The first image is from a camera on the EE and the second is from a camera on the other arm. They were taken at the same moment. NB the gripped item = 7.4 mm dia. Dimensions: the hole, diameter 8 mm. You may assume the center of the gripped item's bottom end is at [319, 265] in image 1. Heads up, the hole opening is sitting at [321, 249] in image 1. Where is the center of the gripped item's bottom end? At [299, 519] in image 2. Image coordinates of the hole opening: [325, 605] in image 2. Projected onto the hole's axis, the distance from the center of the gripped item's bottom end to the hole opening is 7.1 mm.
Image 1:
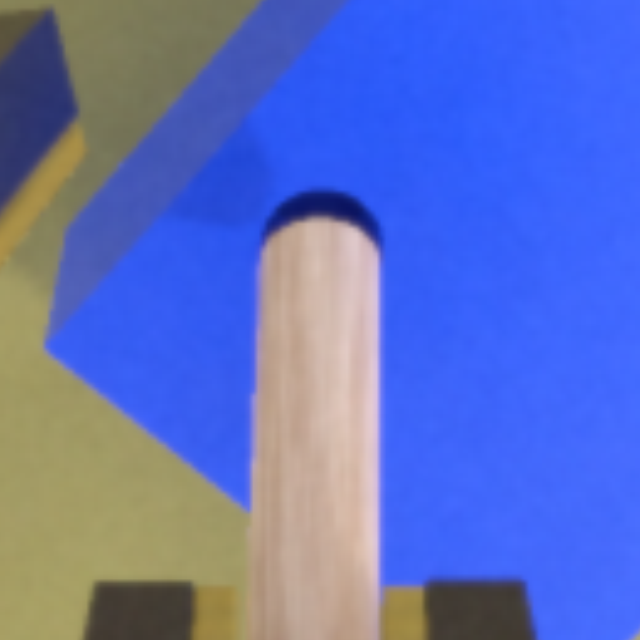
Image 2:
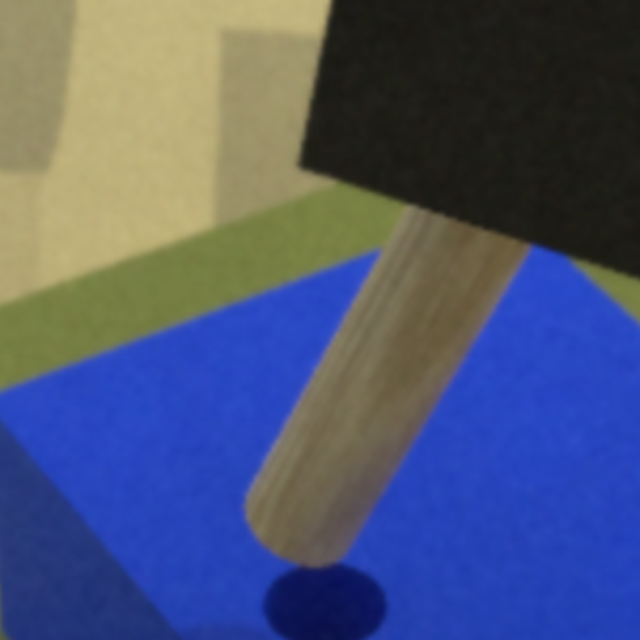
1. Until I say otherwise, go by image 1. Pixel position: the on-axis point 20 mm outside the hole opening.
[323, 375]
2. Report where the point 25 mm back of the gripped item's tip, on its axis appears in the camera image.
[313, 574]
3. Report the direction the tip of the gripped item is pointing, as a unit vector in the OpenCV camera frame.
[0.04, -0.83, 0.55]
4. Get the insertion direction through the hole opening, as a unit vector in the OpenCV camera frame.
[0.03, -0.57, 0.82]
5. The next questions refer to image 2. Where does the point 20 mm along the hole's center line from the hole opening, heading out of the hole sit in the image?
[328, 363]
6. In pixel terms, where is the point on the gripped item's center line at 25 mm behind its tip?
[453, 253]
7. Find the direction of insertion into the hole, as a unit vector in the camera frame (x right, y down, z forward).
[-0.05, 0.81, 0.59]
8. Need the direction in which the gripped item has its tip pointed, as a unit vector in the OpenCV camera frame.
[-0.40, 0.67, 0.62]
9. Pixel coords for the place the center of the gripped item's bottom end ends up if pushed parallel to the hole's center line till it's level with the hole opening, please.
[299, 602]
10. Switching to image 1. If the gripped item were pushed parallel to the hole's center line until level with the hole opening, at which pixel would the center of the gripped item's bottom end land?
[318, 223]
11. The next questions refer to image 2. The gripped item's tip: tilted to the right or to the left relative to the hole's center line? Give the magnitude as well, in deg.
left, 21°
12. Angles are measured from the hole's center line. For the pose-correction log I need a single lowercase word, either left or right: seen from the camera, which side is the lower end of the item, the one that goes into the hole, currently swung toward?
left
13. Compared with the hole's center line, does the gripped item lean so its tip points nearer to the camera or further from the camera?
further
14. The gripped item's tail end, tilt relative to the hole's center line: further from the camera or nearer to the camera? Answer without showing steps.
nearer
